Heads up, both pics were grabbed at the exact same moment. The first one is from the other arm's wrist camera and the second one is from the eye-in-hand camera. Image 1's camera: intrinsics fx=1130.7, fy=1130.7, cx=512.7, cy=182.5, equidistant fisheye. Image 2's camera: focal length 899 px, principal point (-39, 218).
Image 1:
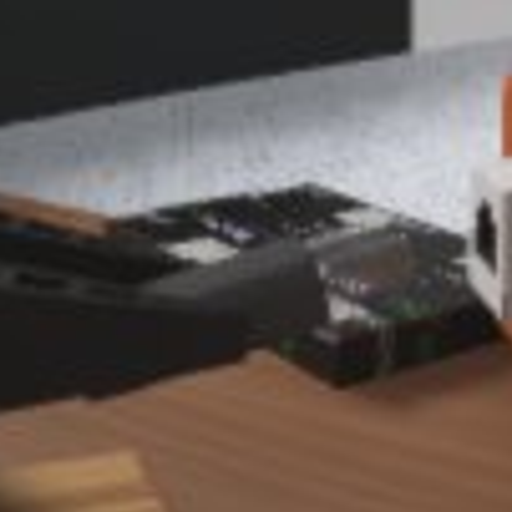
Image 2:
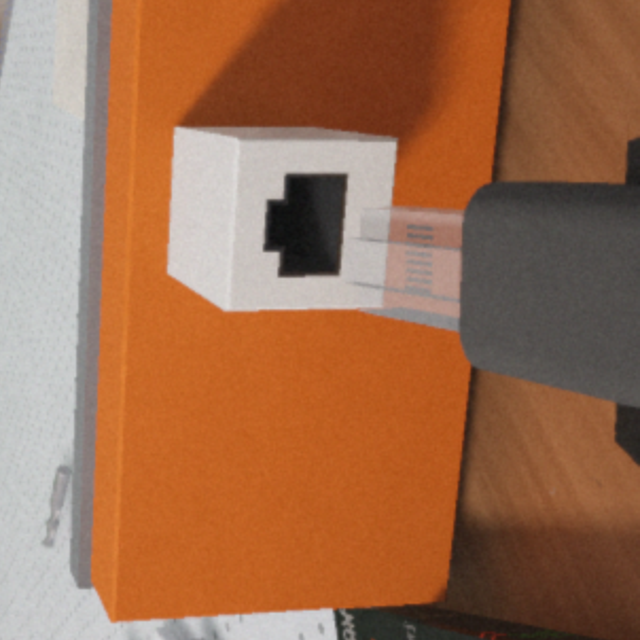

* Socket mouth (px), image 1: (485, 239)
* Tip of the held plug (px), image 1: (402, 247)
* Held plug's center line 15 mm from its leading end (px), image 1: (314, 277)
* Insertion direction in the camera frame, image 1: [0.96, -0.04, 0.28]
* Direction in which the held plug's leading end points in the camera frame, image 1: [0.90, -0.30, 0.30]
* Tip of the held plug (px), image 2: (380, 258)
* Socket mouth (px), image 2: (312, 225)
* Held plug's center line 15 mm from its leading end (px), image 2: (502, 274)
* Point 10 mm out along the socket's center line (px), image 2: (355, 239)
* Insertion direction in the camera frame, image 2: [-0.12, -0.16, 0.98]
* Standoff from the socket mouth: 13.6 mm
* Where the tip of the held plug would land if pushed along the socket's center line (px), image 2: (319, 236)
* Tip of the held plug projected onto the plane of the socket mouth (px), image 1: (483, 243)
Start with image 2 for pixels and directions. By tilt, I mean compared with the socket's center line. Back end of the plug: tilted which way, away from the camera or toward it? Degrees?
Away from the camera, 12°
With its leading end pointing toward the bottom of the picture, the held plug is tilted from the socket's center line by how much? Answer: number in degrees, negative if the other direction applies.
10
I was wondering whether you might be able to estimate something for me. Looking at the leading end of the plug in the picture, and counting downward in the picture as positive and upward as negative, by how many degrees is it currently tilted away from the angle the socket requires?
+10°
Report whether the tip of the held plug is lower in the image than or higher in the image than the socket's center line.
Lower
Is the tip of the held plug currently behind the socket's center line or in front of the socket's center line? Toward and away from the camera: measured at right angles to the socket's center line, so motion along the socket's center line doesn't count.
Behind
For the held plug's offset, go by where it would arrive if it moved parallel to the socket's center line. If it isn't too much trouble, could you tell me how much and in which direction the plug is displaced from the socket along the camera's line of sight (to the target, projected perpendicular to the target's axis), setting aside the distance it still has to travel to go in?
1.5 mm away from the camera
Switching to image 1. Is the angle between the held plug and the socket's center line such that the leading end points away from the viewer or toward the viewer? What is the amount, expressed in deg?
Away, 1°
